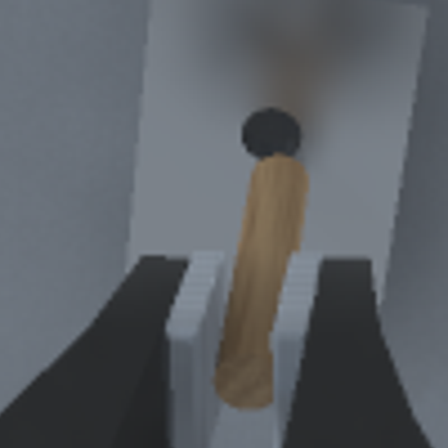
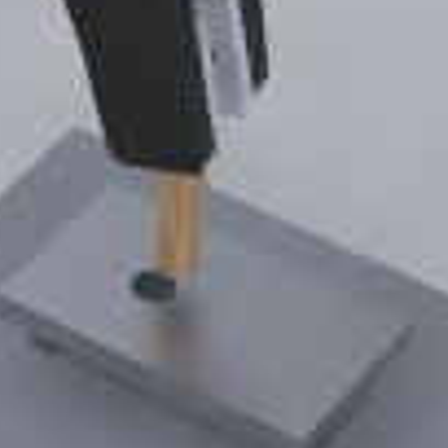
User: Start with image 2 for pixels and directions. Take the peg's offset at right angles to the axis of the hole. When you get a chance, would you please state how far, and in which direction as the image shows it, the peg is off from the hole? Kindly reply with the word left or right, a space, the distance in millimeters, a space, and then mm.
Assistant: right 3 mm
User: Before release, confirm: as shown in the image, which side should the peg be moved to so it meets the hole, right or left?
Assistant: Left
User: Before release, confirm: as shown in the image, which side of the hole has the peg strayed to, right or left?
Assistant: Right
